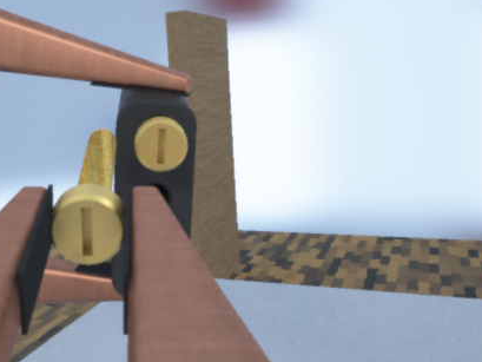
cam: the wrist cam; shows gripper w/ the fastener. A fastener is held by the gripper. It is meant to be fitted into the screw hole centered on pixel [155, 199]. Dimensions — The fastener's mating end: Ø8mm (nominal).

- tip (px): (102, 141)
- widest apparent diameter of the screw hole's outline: 29 px
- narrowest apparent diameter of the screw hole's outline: 28 px
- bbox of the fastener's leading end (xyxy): [88, 128, 116, 153]
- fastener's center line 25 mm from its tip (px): (97, 173)
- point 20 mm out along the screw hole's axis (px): (157, 218)
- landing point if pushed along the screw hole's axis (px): (106, 126)
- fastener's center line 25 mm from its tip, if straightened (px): (97, 162)
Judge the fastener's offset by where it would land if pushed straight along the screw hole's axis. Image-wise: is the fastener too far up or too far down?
Too far up
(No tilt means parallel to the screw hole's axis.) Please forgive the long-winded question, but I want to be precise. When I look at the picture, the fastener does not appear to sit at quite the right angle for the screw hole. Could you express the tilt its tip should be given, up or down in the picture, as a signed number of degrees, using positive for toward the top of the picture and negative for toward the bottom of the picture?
-7°
